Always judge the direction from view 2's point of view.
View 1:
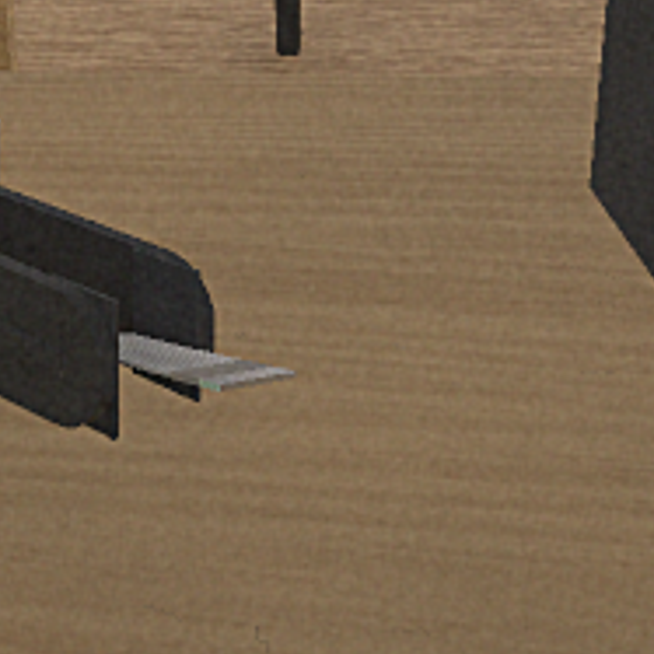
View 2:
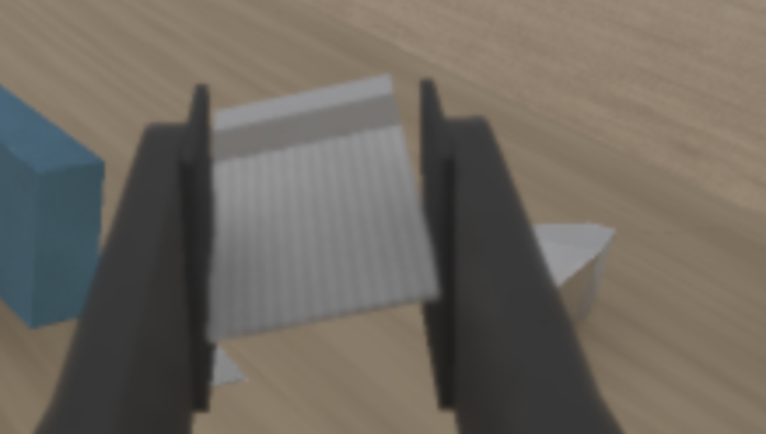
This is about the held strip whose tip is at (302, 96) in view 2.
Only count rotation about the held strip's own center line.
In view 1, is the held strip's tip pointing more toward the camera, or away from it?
Toward

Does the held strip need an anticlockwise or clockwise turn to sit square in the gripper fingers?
Clockwise
